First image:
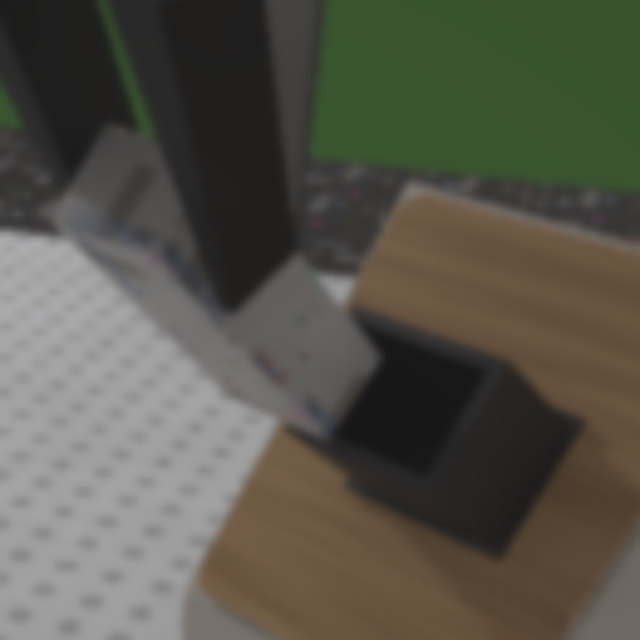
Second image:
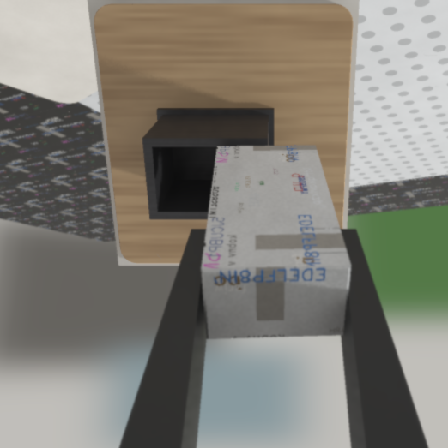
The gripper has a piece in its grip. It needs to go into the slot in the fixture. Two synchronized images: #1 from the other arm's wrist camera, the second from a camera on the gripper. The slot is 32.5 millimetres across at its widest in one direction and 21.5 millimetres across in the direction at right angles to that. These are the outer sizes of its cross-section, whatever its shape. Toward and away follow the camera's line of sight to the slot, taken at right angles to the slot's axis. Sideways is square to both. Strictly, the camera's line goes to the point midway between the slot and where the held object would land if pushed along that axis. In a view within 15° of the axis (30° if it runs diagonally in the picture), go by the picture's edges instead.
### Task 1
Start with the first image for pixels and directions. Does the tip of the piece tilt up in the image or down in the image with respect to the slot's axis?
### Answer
Down
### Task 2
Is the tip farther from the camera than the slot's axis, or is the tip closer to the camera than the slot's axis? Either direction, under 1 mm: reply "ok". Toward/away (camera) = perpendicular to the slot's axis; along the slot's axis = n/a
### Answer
Farther
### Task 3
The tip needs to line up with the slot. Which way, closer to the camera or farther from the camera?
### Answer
Closer
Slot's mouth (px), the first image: (389, 397)
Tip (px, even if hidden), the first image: (302, 378)
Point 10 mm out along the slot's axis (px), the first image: (365, 376)
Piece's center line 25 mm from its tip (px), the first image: (239, 309)
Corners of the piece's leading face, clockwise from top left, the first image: (278, 322), (379, 360), (327, 438), (231, 396)
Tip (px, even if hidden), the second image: (266, 172)
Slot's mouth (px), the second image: (206, 180)
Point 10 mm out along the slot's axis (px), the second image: (202, 191)
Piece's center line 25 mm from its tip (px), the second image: (269, 214)
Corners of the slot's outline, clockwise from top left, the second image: (151, 147), (258, 147), (259, 211), (157, 211)
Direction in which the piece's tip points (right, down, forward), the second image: [-0.04, -0.46, 0.89]
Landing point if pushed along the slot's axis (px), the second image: (266, 169)
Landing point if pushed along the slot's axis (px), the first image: (309, 384)
